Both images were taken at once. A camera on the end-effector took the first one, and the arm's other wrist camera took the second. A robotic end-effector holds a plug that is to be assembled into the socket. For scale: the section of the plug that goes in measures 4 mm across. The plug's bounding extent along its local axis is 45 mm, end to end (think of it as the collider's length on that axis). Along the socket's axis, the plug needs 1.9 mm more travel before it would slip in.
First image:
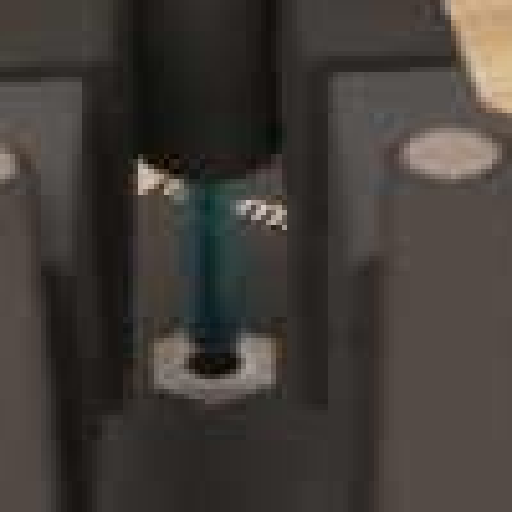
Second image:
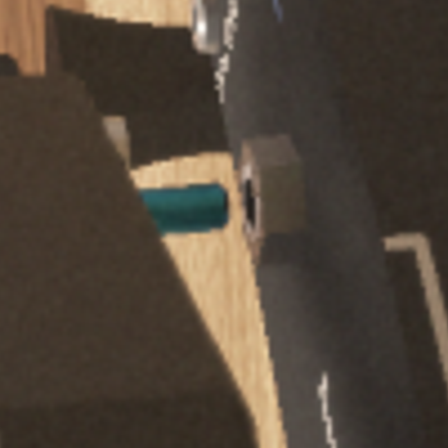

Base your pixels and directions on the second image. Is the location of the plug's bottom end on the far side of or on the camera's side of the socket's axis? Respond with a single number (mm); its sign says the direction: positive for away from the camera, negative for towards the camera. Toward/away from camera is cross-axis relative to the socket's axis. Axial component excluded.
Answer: -0.1
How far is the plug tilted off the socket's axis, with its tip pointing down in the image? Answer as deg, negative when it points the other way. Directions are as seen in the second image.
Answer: 0
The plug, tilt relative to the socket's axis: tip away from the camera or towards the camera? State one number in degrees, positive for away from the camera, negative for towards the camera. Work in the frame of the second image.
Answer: 0
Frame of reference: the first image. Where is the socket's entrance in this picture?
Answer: [214, 363]
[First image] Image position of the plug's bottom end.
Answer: [214, 344]
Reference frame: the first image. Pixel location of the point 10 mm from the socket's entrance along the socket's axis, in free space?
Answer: [211, 257]
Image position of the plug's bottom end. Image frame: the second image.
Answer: [227, 205]
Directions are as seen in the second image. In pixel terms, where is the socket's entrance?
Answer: [250, 203]
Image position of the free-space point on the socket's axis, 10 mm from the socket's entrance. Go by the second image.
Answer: [128, 215]
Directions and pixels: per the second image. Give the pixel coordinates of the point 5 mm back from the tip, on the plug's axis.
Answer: [166, 211]
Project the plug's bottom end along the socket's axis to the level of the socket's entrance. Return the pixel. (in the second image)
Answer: [250, 203]
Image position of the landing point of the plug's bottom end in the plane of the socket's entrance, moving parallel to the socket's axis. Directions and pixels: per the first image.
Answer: [214, 363]
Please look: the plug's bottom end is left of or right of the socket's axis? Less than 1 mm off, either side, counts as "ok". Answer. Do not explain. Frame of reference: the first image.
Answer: ok
